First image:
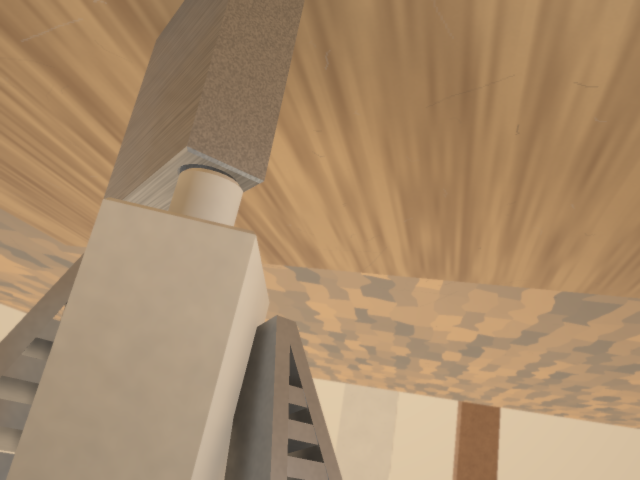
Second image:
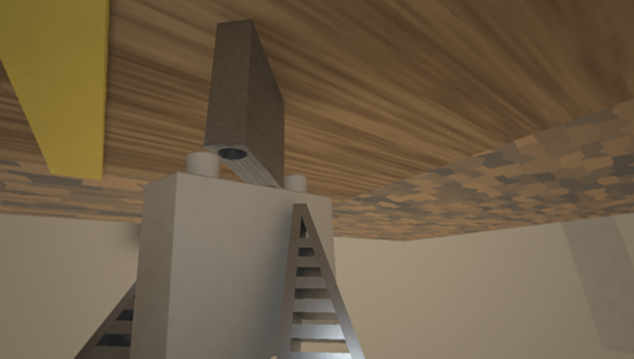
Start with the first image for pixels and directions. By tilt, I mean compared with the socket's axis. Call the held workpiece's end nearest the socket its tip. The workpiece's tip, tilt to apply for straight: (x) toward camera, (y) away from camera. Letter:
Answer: y
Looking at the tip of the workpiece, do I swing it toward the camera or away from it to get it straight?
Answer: Away
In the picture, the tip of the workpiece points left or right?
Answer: right
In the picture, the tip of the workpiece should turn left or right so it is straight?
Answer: left
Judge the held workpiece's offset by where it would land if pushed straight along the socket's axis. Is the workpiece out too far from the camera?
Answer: No
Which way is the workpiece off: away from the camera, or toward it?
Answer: toward
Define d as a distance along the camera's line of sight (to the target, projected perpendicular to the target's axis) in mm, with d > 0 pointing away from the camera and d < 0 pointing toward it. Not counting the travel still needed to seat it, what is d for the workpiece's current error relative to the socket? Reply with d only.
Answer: -9.8
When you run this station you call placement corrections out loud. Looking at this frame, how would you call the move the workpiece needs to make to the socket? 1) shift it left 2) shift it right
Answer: 1
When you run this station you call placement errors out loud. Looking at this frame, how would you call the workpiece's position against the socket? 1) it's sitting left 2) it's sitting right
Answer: 2
